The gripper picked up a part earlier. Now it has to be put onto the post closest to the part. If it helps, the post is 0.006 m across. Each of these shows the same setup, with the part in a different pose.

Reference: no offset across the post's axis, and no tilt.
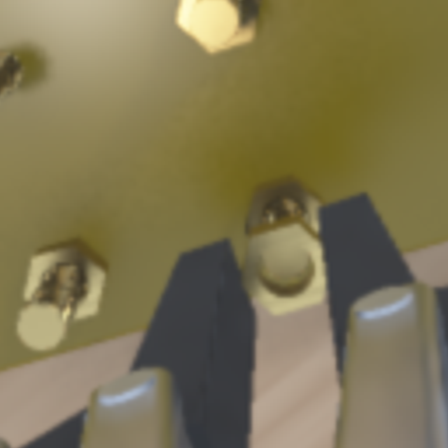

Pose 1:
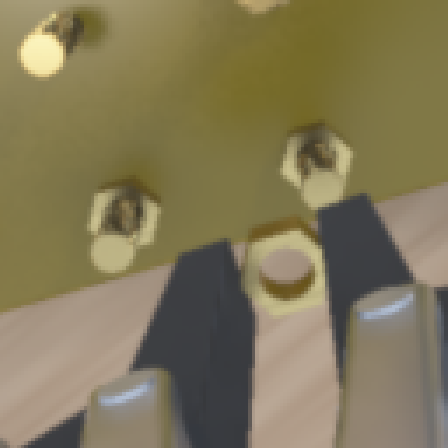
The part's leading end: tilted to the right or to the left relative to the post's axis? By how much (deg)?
0°
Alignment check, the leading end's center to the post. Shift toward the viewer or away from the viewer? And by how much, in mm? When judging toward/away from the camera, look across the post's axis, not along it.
0.0 mm
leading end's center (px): [285, 256]
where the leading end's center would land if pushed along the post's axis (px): [281, 197]

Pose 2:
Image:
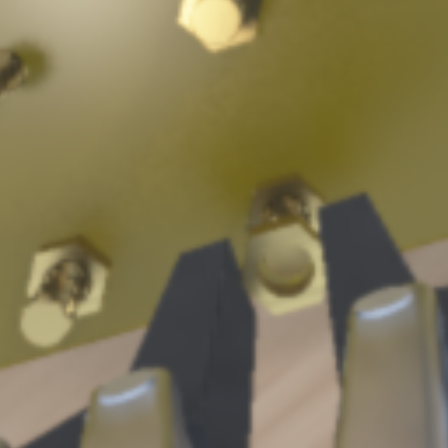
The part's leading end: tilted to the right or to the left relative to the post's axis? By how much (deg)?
0°
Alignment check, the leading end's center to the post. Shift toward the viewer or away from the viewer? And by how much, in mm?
0.1 mm toward
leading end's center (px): [285, 258]
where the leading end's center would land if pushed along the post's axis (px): [285, 253]

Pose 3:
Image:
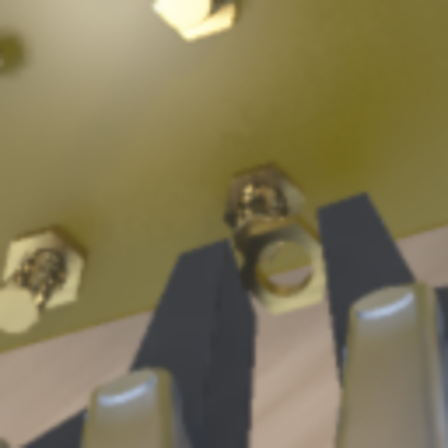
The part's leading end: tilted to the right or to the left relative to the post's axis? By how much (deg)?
2° right
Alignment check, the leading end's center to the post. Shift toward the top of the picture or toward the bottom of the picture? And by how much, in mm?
2.1 mm up
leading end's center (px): [286, 258]
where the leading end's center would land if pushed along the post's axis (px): [286, 257]

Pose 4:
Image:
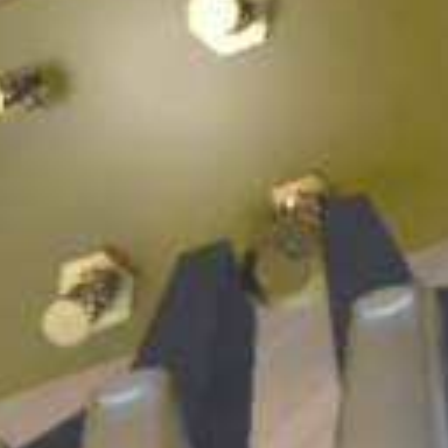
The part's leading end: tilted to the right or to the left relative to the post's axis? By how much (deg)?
1° right
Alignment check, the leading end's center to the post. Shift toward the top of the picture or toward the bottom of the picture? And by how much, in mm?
1.7 mm up
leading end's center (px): [287, 258]
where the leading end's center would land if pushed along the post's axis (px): [289, 253]

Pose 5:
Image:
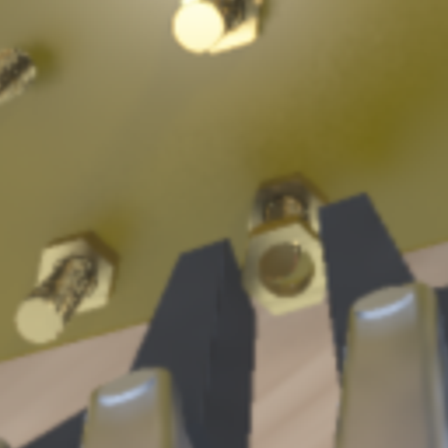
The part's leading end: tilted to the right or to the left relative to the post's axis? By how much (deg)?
5° left
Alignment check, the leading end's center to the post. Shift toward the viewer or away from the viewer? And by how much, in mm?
1.3 mm away
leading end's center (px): [285, 258]
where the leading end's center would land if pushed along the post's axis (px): [287, 252]

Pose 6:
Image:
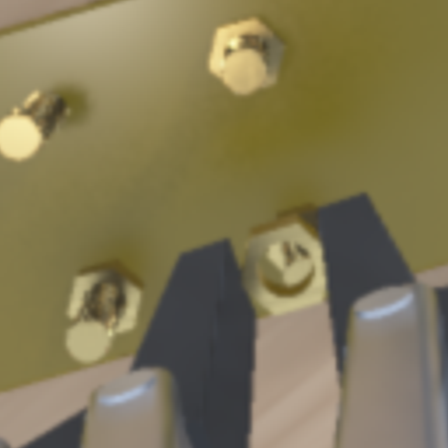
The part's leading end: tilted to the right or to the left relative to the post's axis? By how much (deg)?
0°
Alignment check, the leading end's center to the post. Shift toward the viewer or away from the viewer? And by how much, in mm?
8.0 mm away
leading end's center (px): [285, 258]
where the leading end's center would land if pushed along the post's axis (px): [285, 221]

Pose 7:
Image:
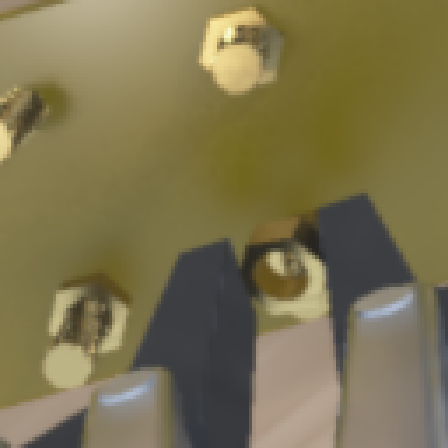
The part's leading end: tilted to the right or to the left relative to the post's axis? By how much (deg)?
14° right
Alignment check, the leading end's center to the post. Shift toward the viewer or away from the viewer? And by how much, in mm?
6.1 mm away
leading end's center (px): [292, 254]
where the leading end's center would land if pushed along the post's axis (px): [292, 249]
